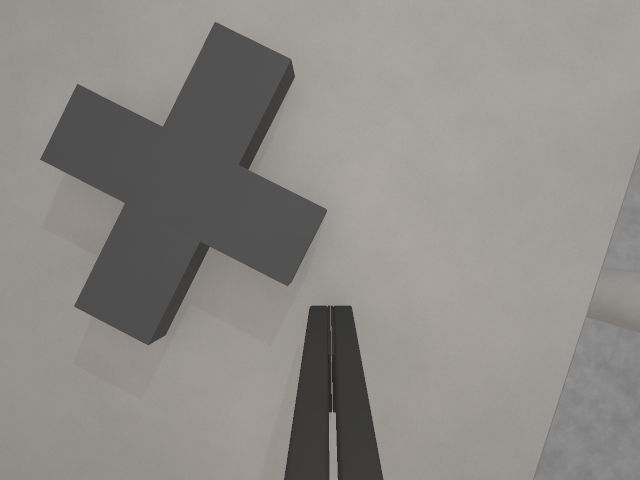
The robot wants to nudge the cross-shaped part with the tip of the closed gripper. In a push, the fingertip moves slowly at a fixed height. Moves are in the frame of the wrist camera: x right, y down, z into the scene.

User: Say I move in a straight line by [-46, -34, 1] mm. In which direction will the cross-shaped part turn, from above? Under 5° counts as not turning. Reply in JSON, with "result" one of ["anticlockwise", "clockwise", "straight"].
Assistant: {"result": "straight"}

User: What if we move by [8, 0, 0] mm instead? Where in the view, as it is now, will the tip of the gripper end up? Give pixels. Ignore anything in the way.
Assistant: [354, 328]

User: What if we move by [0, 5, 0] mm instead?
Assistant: [330, 341]

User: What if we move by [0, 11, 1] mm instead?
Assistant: [330, 359]
